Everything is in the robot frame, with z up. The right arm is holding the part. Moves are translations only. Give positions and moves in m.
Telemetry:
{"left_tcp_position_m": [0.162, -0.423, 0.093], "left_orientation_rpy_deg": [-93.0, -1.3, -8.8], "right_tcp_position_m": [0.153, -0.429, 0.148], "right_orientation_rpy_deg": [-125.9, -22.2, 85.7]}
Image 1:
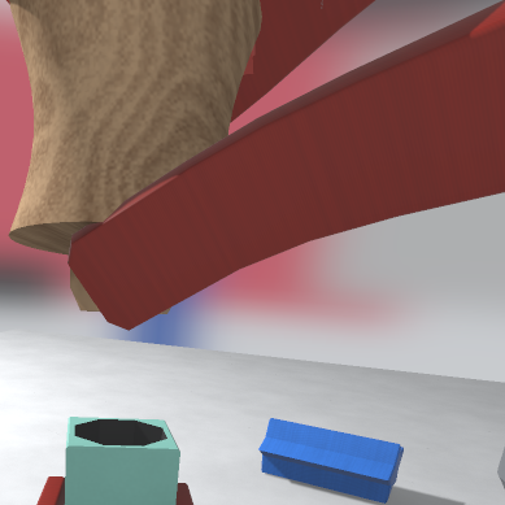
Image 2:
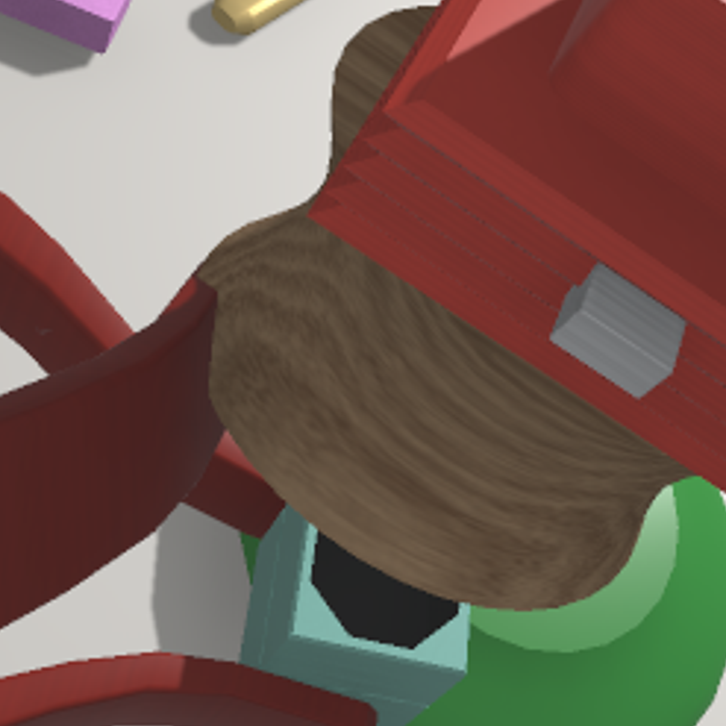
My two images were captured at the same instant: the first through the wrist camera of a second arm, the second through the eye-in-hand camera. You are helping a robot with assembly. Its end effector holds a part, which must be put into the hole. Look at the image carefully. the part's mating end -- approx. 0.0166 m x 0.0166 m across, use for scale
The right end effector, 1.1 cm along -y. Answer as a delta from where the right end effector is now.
[0.000, -0.011, 0.000]
